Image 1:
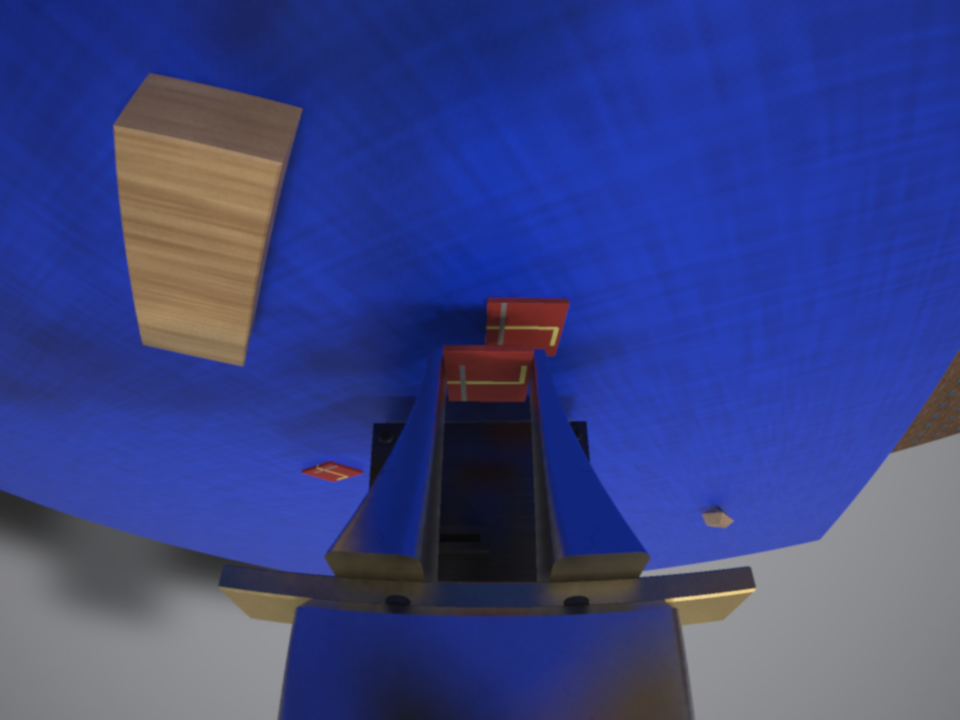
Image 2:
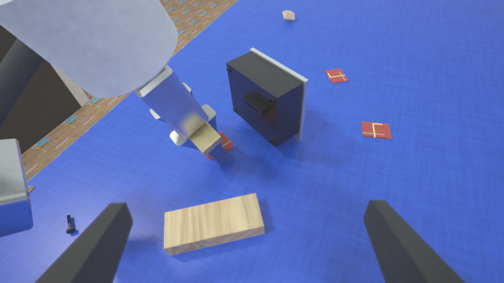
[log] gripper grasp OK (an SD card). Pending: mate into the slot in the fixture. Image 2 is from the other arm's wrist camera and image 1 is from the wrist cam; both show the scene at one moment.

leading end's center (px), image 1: (487,398)
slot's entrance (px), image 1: (443,537)
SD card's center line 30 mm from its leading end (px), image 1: (488,352)
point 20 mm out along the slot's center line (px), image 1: (438,526)
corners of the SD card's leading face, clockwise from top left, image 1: (449,395), (524,395), (524,401), (449,401)
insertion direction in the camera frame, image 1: [0.01, 0.48, 0.88]
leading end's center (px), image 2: (227,137)
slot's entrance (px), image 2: (251,107)
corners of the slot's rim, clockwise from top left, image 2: (244,100), (259,112), (259,114), (244,102)
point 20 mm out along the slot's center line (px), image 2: (235,116)
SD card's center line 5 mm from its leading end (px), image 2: (223,140)
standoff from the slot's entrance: 26.7 mm
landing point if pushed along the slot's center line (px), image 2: (246,126)
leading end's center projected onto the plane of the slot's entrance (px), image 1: (487,428)
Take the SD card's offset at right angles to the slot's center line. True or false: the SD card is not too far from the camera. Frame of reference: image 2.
False
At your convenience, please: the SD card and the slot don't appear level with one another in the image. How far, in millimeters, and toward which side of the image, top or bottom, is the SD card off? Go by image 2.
Toward the bottom, 15.4 mm
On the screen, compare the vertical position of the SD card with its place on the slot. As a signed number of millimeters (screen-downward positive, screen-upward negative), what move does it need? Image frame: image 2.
-15.4 mm
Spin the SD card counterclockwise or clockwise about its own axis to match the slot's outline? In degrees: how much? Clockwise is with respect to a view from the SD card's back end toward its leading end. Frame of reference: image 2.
counterclockwise, 1 degree
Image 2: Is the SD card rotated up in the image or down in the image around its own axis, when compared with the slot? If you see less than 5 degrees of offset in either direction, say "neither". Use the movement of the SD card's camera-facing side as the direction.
neither
